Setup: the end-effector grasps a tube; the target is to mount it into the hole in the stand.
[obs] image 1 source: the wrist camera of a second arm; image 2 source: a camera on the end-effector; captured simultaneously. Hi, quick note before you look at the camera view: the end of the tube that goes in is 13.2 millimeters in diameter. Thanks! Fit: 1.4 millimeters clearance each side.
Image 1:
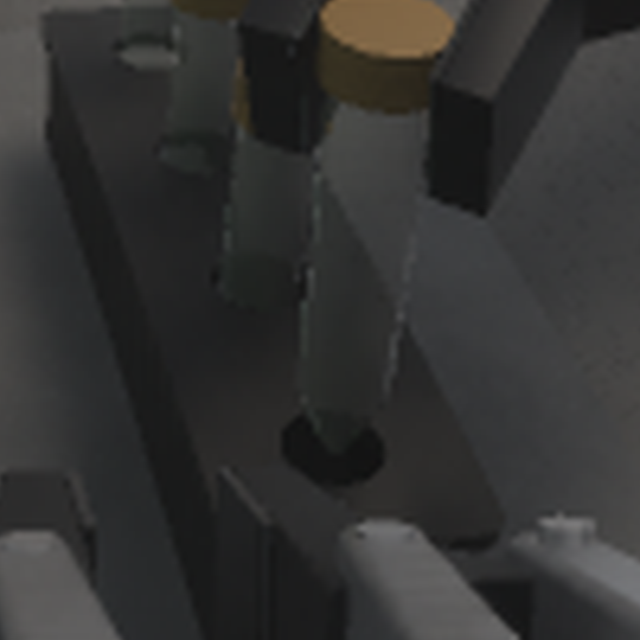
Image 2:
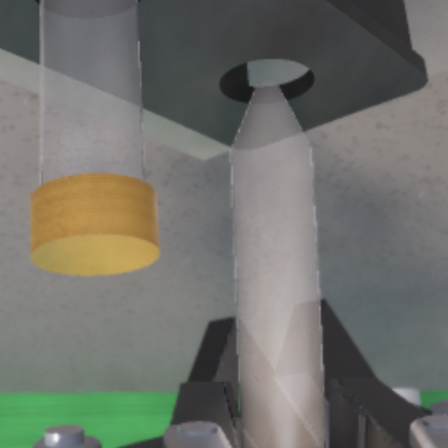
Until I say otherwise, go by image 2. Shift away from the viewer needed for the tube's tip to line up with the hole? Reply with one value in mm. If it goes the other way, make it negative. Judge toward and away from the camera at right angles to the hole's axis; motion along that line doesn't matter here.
0.2
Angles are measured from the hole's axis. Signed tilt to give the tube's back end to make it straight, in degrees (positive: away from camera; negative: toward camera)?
-4°
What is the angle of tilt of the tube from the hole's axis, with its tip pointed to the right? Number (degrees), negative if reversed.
2
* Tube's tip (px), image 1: (334, 444)
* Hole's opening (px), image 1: (333, 446)
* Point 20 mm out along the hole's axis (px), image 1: (355, 342)
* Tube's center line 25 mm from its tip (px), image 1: (352, 317)
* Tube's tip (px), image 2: (267, 83)
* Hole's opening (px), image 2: (266, 82)
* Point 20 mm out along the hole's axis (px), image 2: (277, 192)
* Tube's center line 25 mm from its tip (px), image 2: (274, 226)
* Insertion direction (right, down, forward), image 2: [-0.05, -0.99, 0.16]
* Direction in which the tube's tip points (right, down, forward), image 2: [-0.03, -1.00, 0.08]
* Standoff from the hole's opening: 0.3 mm
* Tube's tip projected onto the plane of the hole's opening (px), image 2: (266, 82)
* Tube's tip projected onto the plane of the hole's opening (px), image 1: (333, 446)
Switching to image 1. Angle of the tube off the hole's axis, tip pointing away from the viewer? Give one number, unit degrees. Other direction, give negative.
4
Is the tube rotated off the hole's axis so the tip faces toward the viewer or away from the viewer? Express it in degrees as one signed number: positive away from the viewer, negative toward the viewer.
4
